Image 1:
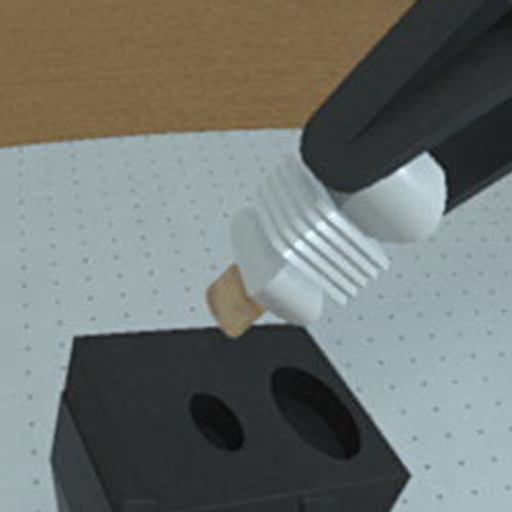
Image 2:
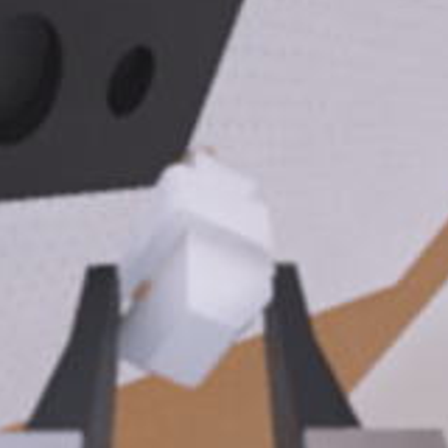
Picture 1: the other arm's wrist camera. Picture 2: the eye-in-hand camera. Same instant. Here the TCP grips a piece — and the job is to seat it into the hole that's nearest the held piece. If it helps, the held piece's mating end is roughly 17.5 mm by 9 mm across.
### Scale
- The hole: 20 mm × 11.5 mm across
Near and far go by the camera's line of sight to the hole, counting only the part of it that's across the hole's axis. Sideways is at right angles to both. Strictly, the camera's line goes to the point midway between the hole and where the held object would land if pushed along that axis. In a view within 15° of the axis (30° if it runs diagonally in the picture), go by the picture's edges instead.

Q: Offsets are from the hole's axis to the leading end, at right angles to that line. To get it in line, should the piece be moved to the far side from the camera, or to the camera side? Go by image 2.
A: To the camera side, 7 mm.
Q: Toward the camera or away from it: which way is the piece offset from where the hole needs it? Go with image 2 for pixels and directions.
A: Away
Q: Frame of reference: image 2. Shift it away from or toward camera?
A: Toward
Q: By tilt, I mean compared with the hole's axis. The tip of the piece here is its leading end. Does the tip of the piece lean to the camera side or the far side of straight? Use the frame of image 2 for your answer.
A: It leans to the far side, by 25°.
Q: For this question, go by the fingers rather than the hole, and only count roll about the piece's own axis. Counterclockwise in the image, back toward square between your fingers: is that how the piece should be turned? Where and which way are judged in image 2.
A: Yes
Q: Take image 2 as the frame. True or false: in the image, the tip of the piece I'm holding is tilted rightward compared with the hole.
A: True
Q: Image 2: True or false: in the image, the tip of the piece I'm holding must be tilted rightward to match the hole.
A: False
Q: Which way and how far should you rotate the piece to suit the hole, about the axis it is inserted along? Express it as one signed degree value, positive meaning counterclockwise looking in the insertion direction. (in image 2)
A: +14°
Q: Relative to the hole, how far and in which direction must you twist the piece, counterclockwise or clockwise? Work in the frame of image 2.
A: Twist it 14° counterclockwise.
